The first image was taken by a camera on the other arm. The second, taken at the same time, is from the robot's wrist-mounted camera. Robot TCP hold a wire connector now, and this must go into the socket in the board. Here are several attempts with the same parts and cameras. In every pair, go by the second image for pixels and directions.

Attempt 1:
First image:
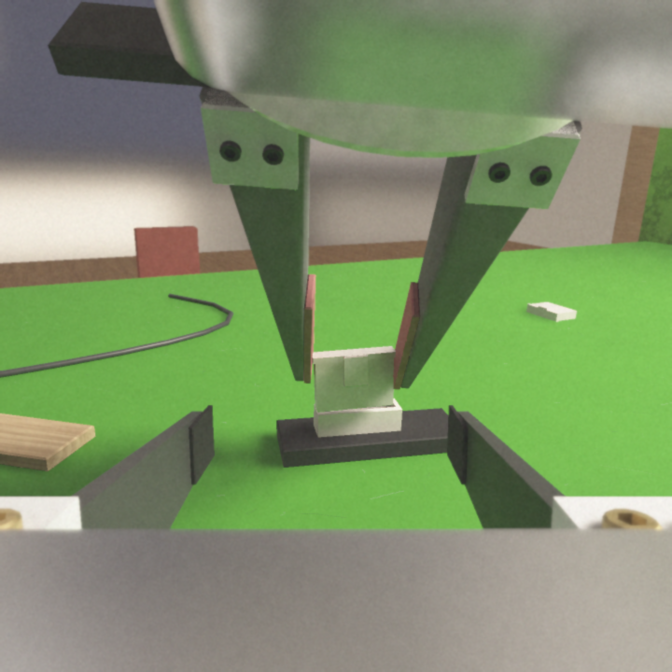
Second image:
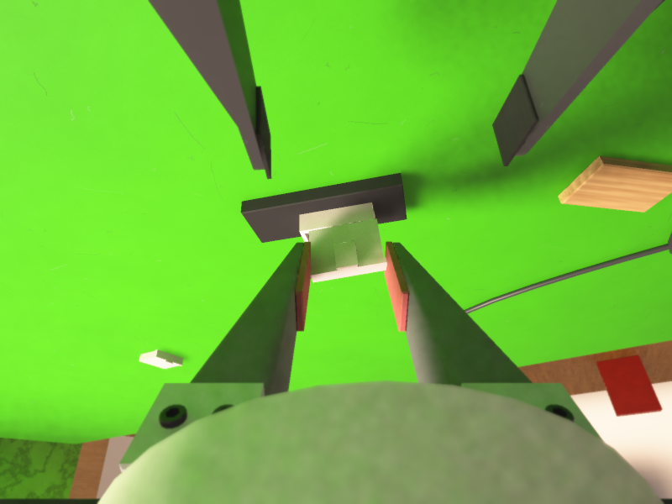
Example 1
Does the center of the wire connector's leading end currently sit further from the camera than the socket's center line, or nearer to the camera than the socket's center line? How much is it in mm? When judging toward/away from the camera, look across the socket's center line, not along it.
Nearer, 9.1 mm
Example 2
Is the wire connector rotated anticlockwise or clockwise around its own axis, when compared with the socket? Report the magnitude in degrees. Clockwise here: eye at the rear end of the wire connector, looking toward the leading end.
Clockwise, 2 deg
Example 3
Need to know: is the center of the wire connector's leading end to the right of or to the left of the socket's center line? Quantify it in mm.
Right, 2.1 mm
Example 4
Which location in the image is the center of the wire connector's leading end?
(343, 228)
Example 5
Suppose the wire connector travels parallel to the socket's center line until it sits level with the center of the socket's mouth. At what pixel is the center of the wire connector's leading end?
(342, 219)
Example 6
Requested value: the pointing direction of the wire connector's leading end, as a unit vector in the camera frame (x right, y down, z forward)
[-0.09, -0.85, 0.52]
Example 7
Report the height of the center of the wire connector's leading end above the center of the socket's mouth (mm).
4.3 mm

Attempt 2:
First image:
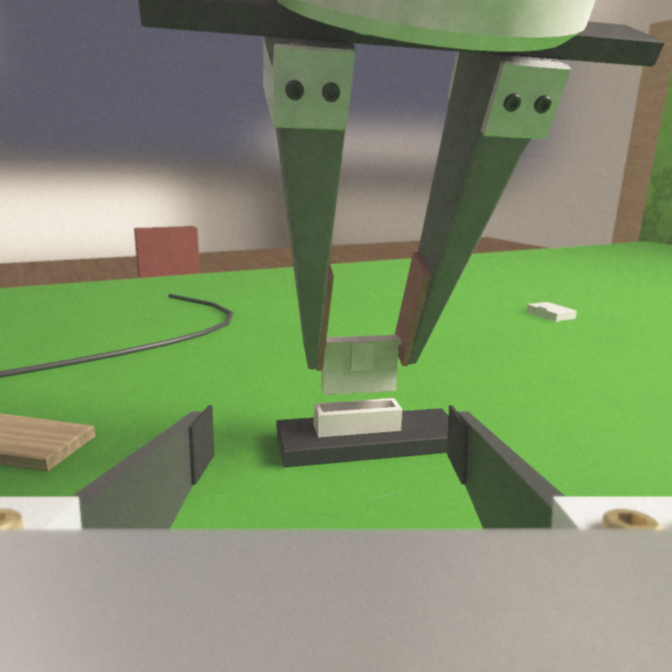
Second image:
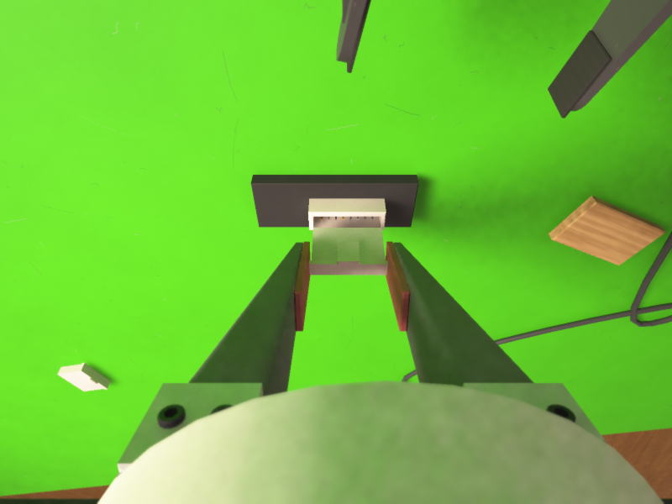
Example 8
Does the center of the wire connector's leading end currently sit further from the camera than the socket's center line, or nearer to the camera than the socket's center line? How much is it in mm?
0.0 mm
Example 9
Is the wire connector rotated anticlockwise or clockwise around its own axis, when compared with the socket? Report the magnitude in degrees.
0 deg
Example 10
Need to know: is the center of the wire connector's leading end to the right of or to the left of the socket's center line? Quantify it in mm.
0.0 mm
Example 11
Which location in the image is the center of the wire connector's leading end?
(347, 232)
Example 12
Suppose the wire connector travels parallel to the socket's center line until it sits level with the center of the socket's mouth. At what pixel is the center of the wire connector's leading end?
(347, 221)
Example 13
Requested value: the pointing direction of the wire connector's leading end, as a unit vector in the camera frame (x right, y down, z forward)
[0.00, -0.72, 0.69]
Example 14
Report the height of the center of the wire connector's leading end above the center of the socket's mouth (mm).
6.2 mm
